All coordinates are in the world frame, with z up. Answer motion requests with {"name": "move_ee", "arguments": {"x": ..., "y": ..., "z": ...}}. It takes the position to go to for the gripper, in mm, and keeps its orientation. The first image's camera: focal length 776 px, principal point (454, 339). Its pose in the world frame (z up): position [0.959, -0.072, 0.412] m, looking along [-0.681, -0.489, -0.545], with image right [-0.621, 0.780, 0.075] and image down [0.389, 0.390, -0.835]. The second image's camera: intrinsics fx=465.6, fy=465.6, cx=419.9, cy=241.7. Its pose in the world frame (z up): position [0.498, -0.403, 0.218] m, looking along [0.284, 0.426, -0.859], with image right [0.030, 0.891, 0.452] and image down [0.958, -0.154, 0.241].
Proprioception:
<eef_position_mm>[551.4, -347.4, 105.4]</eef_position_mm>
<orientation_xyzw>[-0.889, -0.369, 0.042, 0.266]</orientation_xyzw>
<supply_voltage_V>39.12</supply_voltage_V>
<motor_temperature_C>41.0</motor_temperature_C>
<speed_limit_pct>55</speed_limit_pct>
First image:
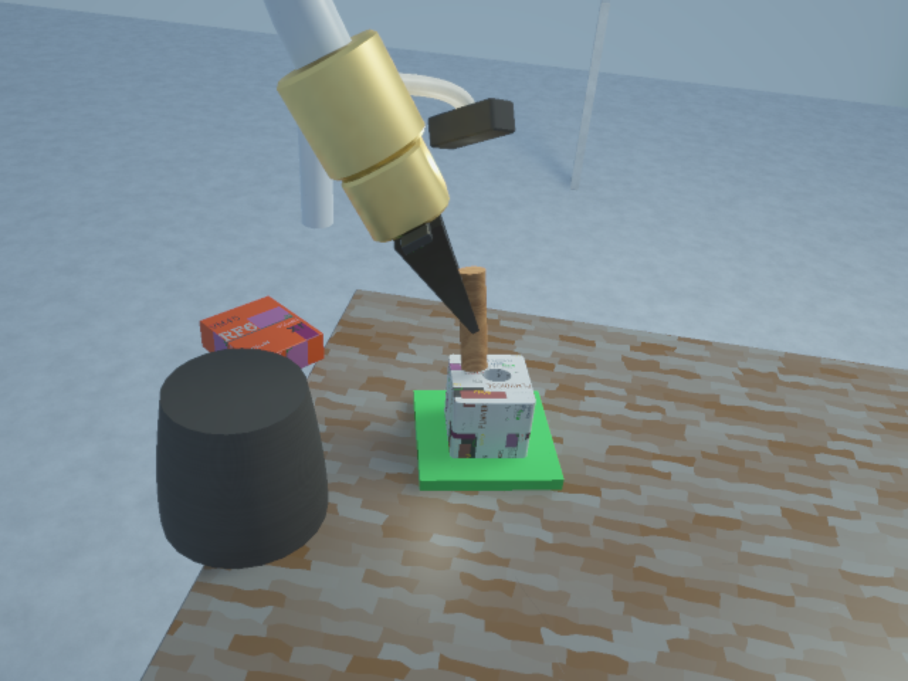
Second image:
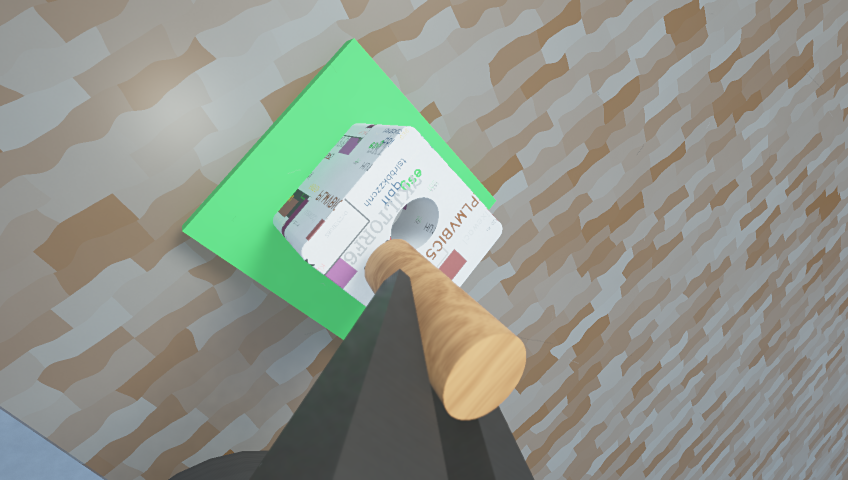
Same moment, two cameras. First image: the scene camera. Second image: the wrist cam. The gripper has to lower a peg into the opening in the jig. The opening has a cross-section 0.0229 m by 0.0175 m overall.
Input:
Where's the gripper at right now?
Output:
[551.4, -347.4, 105.4]
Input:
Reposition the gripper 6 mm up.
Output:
{"name": "move_ee", "arguments": {"x": 551.4, "y": -347.4, "z": 111.4}}
